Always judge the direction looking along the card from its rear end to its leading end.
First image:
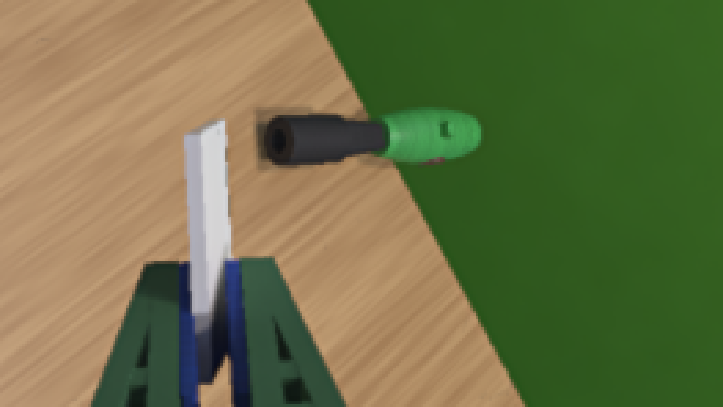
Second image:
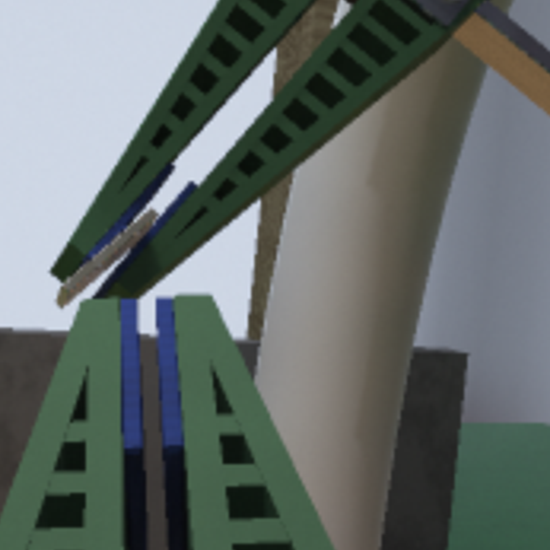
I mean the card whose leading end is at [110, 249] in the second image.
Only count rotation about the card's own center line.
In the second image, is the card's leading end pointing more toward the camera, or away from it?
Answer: Toward

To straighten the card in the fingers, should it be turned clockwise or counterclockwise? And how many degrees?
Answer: Clockwise, 8.4°
